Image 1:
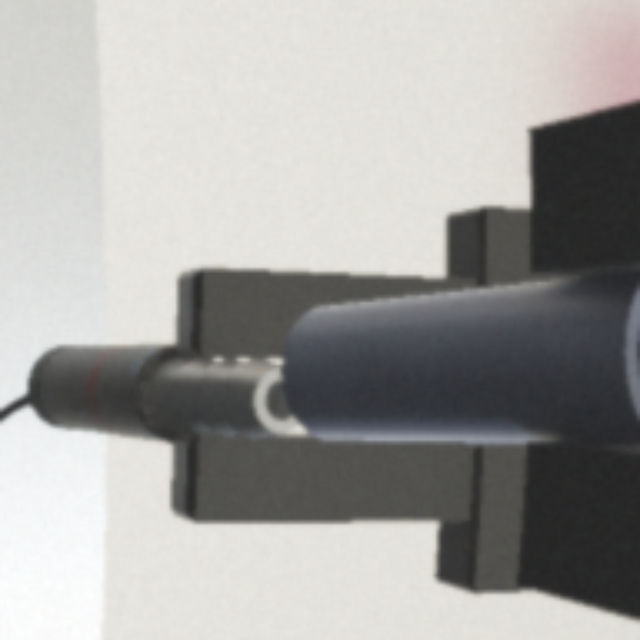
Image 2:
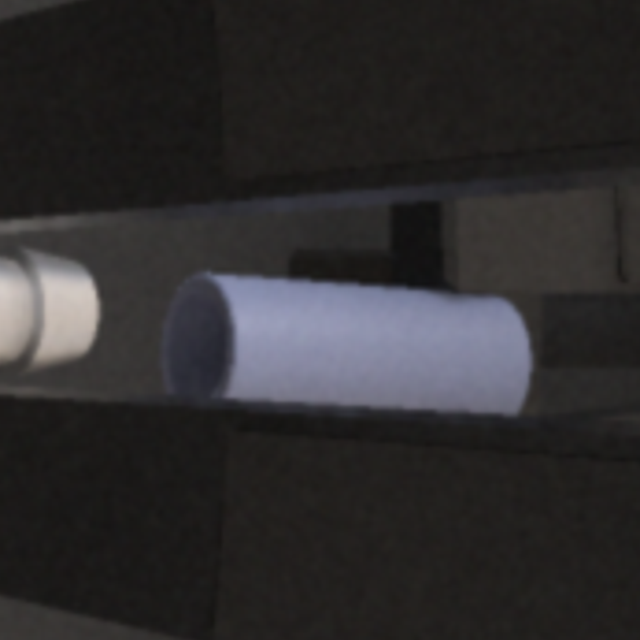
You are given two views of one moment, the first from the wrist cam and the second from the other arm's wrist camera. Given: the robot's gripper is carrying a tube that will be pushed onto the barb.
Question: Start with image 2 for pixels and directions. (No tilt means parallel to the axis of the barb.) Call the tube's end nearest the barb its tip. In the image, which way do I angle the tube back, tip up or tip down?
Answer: Tip down
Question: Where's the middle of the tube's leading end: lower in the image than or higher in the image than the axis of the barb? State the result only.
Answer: lower
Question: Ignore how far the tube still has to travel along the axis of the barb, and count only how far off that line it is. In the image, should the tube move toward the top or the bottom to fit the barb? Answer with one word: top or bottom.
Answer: top
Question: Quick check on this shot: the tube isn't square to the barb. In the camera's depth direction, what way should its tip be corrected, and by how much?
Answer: Toward the camera, 8.0°
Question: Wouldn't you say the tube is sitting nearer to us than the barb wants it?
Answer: No
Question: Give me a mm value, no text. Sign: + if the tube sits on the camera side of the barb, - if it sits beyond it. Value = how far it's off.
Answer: -9
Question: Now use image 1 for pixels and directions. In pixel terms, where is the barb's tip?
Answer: (282, 400)
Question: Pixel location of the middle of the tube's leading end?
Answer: (328, 372)
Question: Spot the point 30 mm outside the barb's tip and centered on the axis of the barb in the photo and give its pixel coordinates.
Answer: (419, 407)
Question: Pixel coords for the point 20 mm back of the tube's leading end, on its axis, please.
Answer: (457, 366)
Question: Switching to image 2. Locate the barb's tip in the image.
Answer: (69, 310)
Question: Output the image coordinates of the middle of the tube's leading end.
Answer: (196, 349)
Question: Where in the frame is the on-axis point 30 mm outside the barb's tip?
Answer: (288, 311)
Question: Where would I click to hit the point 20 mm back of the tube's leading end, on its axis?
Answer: (334, 356)
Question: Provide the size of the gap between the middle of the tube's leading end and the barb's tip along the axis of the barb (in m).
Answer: 0.025
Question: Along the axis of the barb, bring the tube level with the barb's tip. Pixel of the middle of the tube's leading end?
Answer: (12, 351)
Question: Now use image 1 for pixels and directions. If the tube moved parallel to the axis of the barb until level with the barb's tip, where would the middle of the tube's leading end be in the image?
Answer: (222, 370)
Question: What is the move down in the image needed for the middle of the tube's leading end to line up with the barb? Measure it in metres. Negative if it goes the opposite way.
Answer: 0.003
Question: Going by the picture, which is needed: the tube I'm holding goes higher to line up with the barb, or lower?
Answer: lower
